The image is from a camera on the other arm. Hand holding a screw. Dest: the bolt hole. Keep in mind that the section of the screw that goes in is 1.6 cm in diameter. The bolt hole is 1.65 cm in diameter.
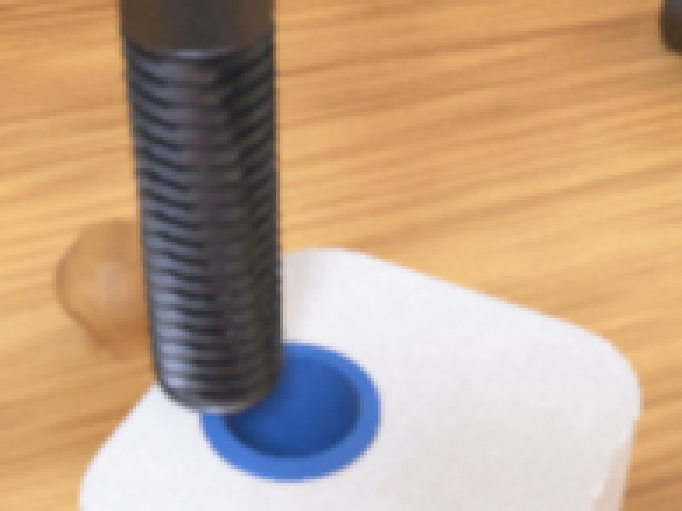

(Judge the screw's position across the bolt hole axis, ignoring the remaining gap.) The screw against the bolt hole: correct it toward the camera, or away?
toward the camera
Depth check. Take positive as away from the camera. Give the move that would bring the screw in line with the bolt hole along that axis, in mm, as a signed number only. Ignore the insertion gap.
-6.1
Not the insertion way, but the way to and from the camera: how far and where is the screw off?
6.1 mm too far from the camera
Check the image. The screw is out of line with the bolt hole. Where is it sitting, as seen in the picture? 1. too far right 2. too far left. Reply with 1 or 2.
2
